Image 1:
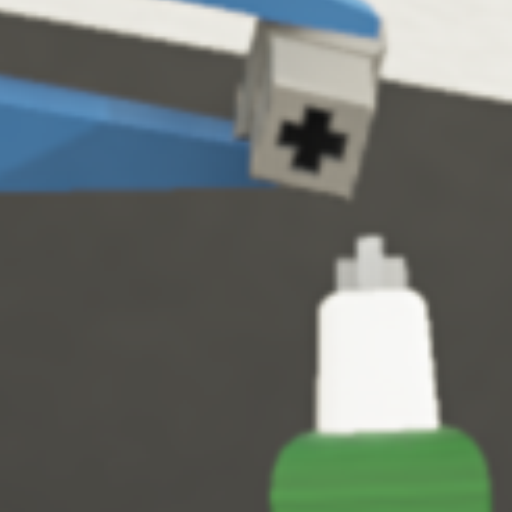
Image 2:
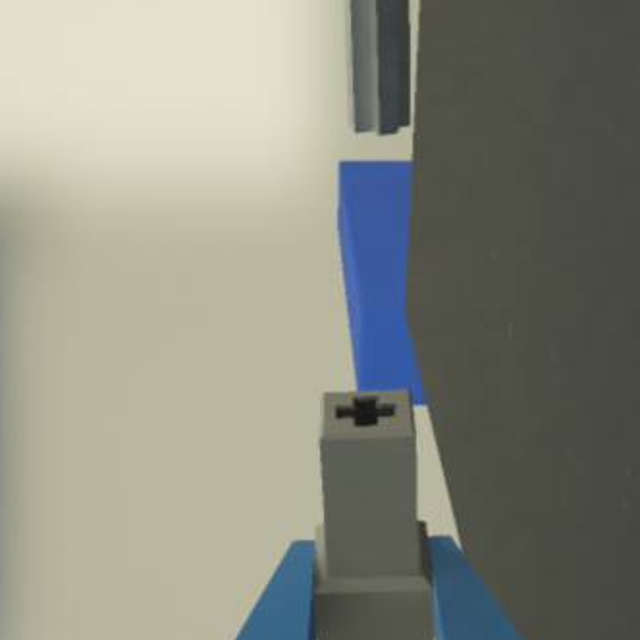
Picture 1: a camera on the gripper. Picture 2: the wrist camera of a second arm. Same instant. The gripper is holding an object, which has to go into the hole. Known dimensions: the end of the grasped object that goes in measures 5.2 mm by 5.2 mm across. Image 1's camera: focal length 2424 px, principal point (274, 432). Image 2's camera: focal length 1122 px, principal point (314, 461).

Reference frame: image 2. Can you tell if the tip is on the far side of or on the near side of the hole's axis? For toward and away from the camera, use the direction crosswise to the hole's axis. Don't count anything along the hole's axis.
far side

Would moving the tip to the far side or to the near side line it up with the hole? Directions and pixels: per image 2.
near side

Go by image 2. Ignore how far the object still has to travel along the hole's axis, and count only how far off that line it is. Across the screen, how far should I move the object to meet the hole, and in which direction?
2.0 mm to the left

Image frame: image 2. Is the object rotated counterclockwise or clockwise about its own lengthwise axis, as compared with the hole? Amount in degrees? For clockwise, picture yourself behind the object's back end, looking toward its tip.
counterclockwise, 16 degrees
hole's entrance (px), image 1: (311, 141)
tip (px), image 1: (370, 269)
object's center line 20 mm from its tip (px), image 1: (374, 358)
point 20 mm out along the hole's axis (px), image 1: (314, 207)
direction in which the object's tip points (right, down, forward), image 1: [0.02, -0.37, 0.93]
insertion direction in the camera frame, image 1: [0.00, -0.38, 0.93]
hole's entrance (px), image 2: (366, 410)
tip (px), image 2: (379, 127)
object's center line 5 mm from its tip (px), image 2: (378, 69)
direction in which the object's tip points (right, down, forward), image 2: [0.05, 0.84, 0.54]
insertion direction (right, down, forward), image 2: [0.06, 0.85, 0.52]
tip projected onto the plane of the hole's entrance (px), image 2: (386, 386)
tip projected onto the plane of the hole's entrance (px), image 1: (360, 176)

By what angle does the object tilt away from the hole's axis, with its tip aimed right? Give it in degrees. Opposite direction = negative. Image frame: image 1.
1

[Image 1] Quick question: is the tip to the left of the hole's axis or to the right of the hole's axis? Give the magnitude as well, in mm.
right, 4.0 mm

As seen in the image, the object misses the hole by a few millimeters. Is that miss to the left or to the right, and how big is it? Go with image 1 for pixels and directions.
To the right, 4.0 mm

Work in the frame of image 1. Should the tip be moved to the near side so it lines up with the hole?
yes

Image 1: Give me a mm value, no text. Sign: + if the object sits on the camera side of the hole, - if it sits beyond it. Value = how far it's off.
-3.5
